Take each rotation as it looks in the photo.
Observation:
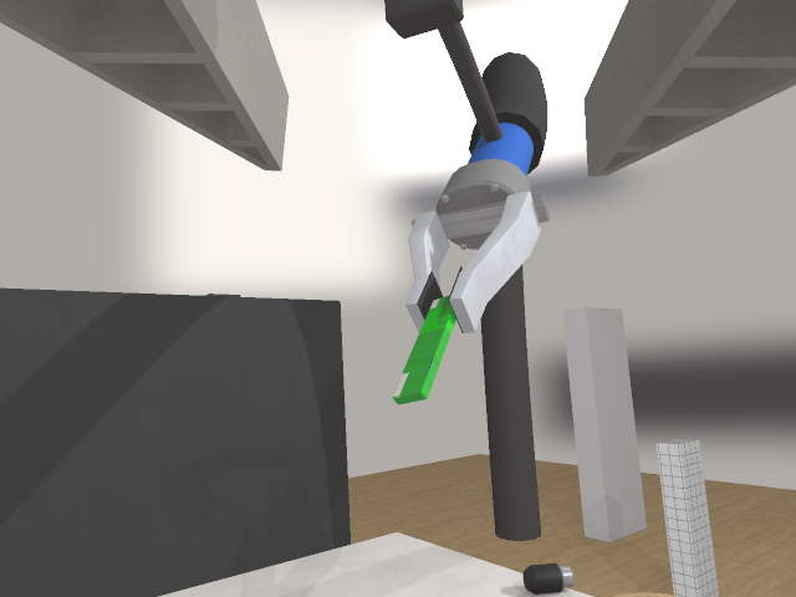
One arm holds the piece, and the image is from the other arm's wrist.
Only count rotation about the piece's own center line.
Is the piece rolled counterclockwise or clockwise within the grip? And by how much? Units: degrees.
11.0 deg counterclockwise
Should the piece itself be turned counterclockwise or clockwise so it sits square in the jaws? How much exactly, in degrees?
11.0 deg clockwise
